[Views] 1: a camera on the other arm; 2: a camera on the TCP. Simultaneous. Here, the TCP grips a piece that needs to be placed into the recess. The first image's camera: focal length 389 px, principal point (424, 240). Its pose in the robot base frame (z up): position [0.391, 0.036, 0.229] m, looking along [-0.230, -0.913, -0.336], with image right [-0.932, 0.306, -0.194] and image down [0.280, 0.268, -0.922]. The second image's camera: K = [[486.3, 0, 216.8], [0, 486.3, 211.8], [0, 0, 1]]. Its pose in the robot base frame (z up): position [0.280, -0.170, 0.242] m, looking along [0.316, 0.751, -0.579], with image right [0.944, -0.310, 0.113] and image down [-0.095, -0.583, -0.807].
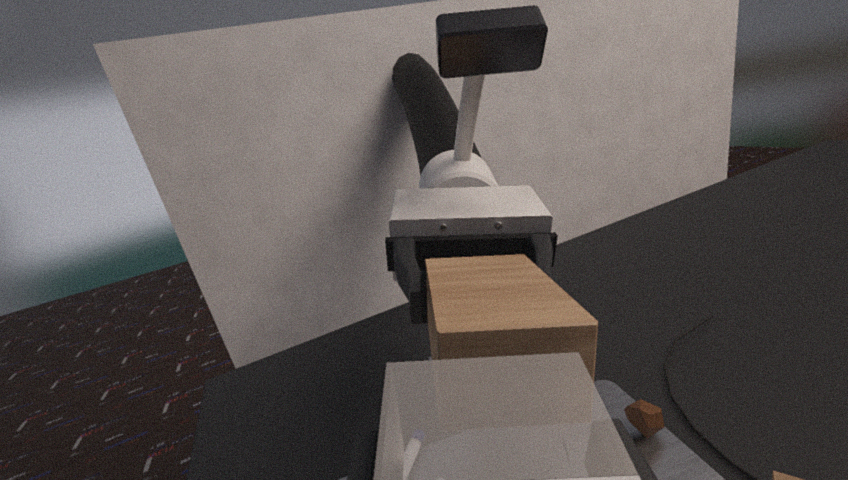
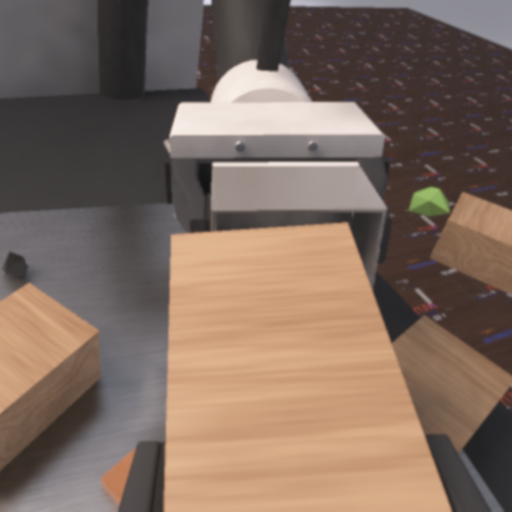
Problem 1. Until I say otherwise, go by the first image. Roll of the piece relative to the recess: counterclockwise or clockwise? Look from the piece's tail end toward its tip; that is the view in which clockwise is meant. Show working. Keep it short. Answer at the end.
Across its tip, its midline runs from (441, 383) to (593, 375)
Matched to the recess, that would run from (441, 386) to (593, 372)
So it's rolled about 2° counterclockwise
So: Counterclockwise
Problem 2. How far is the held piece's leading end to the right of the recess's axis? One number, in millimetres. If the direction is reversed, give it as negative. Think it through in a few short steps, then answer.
Tip at (517, 379), recess at (481, 405)
Gap along the axis ≈ 7.4 mm
Pushed straight in, it lands at (522, 397)
Its miss has a component of 41.4 px right
Scale that way ≈ 3.07 px/mm
Offset = 41.4 / 3.07 = 13.5 mm
So: 13.5
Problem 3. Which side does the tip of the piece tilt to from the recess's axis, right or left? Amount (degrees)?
6° right
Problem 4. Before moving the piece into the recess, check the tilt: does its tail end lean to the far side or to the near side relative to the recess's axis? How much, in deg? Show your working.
Tip at (517, 379)
50 mm back along its center line: (488, 317)
If it were straight, that would be at (494, 293)
The difference has a component of 20.5 px to the far side
At about 1.73 px/mm, that's 20.5 / 1.73 = 11.8 mm
Its tail end leans asin(11.8 / 50) = 14° that way, so its tip points to the near side
So: 14° to the far side
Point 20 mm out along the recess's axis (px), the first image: (474, 360)
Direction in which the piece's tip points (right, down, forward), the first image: [0.04, 0.23, -0.97]
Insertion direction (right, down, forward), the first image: [0.00, 0.47, -0.88]
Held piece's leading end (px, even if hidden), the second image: (258, 268)
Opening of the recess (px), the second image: (294, 263)
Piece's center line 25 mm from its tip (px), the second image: (268, 332)
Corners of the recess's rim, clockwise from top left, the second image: (214, 212), (382, 212), (366, 308), (216, 309)
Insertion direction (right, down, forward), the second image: [0.01, -0.47, 0.88]
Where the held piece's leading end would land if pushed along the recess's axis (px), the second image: (257, 256)
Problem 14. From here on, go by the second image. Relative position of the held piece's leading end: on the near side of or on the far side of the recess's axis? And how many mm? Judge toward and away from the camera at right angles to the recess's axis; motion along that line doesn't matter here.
5.3 mm to the near side
